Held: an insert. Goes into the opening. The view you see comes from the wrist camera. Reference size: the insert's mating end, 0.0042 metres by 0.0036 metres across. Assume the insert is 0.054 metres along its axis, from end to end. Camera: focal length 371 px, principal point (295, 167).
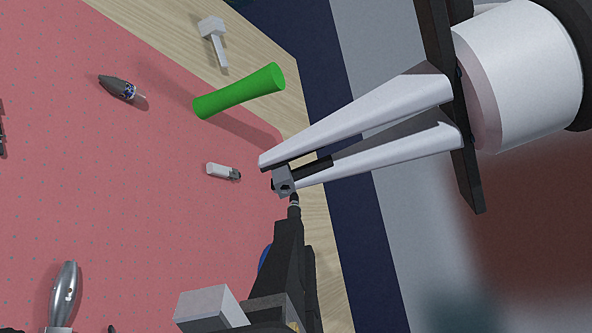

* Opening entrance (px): (285, 188)
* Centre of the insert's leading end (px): (294, 193)
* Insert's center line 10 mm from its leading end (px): (294, 207)
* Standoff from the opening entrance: 4 mm
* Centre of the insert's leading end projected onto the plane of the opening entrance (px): (292, 188)

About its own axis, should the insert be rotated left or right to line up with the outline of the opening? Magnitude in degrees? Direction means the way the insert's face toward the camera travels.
Hard to tell from this view: probably between 8 degrees left and 23 degrees right. A closer look or another angle would help.

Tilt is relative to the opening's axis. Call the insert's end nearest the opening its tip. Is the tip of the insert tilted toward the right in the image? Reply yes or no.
yes

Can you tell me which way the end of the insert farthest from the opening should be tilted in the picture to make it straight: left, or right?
Right
